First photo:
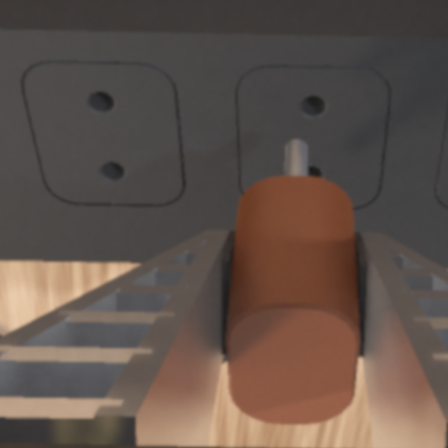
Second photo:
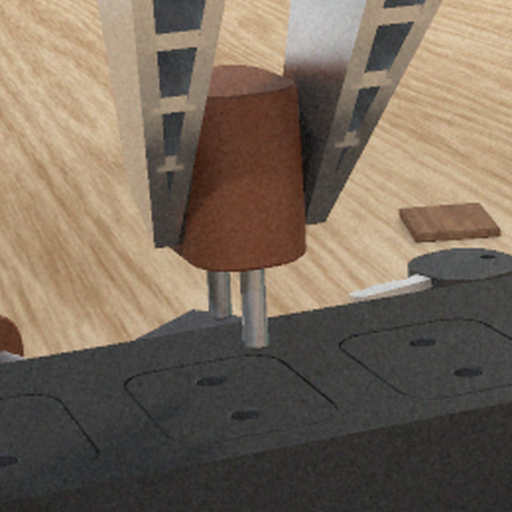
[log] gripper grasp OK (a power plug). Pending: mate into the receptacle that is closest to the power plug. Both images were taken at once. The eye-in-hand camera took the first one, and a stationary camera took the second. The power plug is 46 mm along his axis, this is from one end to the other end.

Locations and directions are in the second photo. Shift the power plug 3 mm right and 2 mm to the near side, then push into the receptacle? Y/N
No. That move goes the wrong way. Shift the power plug 3 mm left and 2 mm to the near side. Then push it straight in.
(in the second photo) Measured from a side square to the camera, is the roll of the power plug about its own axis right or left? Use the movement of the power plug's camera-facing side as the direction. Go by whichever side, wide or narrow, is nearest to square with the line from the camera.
Right
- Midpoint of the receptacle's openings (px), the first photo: [311, 142]
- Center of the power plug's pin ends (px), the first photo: [295, 182]
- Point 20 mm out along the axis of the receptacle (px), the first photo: [311, 207]
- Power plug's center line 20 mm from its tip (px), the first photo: [294, 253]
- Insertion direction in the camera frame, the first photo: [0.01, -0.66, 0.76]
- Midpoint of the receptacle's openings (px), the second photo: [227, 396]
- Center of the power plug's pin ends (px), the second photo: [238, 331]
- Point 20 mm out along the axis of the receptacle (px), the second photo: [220, 290]
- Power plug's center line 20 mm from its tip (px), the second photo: [231, 224]
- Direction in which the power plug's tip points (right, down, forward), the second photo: [0.06, 0.98, 0.19]
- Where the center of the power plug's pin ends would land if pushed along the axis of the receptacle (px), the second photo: [242, 391]
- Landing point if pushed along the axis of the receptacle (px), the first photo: [296, 146]
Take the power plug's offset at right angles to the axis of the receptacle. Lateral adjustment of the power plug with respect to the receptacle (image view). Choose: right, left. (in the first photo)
Right
